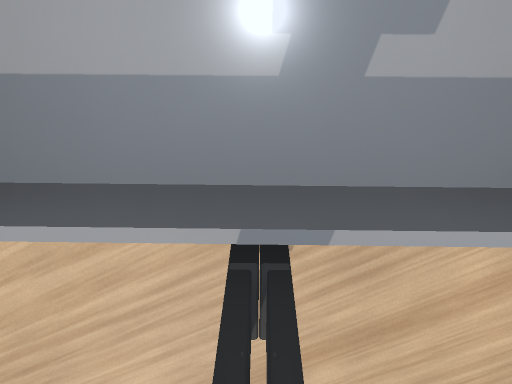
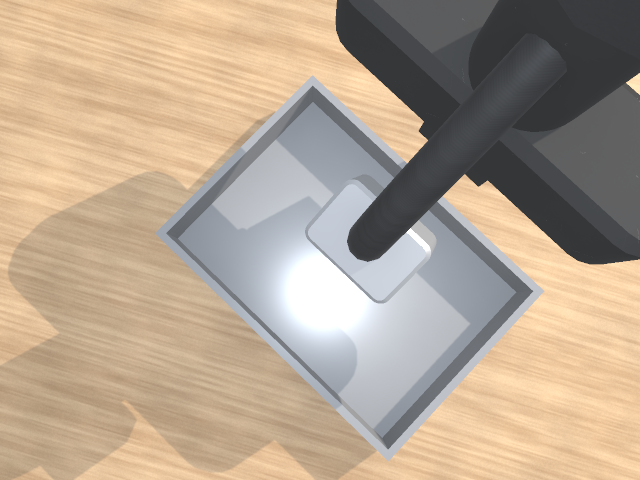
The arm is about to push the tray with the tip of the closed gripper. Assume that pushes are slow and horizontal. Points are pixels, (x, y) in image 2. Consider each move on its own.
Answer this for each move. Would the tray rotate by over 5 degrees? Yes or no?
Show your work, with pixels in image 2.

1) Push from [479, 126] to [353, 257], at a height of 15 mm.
Center of mass: [347, 264]
The line of the push goes through the center of mass.
That leaves almost no lever to turn it.
Answer: No

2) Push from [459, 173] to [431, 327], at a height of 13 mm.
Center of mass: [347, 264]
Looking along the push, its line passes 51 mm left of the center of mass.
Pushing on the left turns it clockwise.
Answer: Yes

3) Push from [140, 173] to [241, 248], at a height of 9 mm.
Center of mass: [347, 264]
Looking along the push, its line passes 27 mm right of the center of mass.
Pushing on the right turns it counterclockwise.
Answer: Yes

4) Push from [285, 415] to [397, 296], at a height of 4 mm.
Center of mass: [347, 264]
Looking along the push, its line passes 32 mm right of the center of mass.
Pushing on the right turns it counterclockwise.
Answer: Yes

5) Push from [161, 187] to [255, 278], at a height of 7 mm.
Center of mass: [347, 264]
Looking along the push, its line passes 40 mm right of the center of mass.
Pushing on the right turns it counterclockwise.
Answer: Yes

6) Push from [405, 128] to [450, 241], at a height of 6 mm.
Center of mass: [347, 264]
Looking along the push, its line passes 58 mm left of the center of mass.
Pushing on the left turns it clockwise.
Answer: Yes

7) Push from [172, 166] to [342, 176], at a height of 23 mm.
Center of mass: [347, 264]
Looking along the push, its line passes 45 mm left of the center of mass.
Pushing on the left turns it clockwise.
Answer: Yes

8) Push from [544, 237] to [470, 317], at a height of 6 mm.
Center of mass: [347, 264]
Looking along the push, its line passes 68 mm left of the center of mass.
Pushing on the left turns it clockwise.
Answer: Yes
